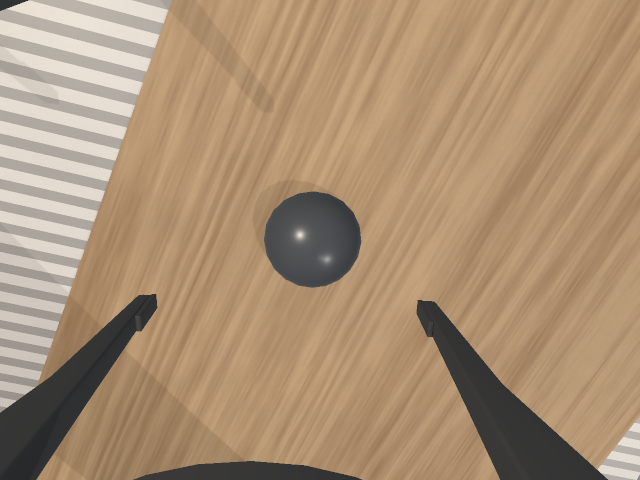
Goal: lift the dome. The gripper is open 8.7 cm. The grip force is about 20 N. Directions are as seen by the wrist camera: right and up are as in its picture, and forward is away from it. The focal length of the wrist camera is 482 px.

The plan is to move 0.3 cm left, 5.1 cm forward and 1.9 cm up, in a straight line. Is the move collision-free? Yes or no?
Yes
